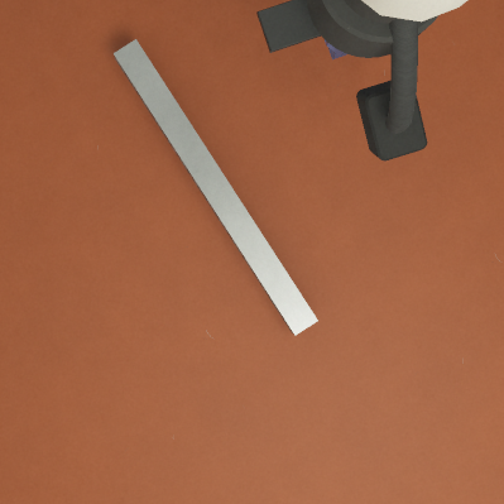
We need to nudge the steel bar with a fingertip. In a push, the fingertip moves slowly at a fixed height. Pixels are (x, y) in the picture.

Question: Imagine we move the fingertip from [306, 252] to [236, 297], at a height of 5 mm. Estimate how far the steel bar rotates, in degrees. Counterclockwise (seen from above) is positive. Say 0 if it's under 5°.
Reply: -19
